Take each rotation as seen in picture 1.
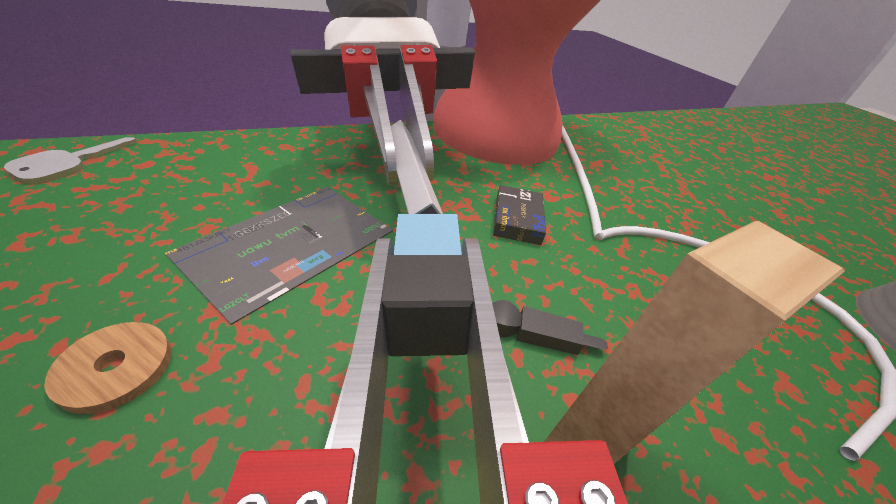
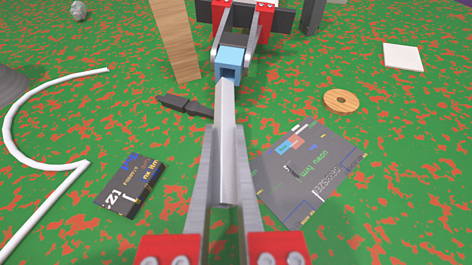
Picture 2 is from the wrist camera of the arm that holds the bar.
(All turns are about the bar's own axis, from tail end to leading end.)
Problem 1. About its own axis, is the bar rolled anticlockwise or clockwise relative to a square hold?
Anticlockwise
